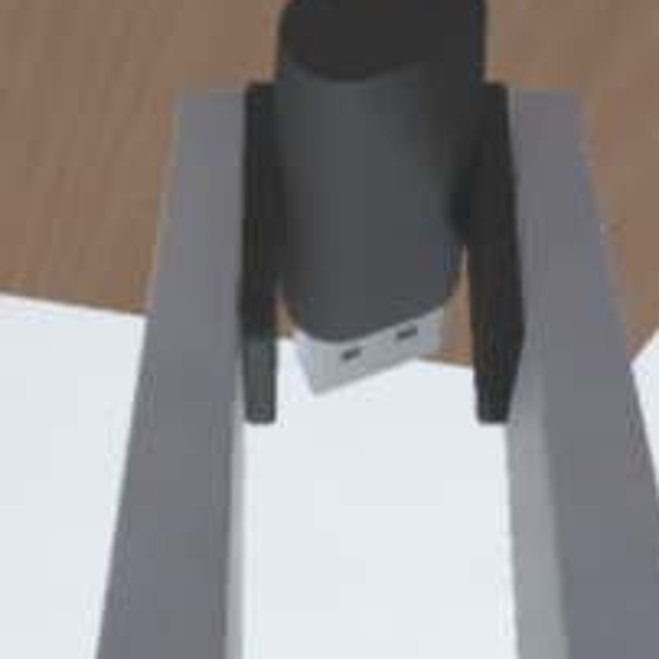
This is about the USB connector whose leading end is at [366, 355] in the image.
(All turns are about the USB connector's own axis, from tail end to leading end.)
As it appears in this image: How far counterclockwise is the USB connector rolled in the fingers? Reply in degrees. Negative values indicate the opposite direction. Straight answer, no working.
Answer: 23
